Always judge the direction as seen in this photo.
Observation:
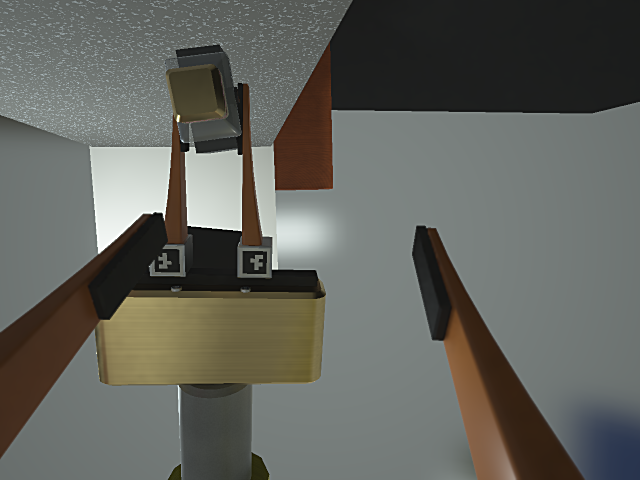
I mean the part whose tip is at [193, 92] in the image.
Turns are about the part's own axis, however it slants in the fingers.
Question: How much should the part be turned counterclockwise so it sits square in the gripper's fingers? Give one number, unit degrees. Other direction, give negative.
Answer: -11
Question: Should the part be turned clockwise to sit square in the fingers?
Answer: Yes
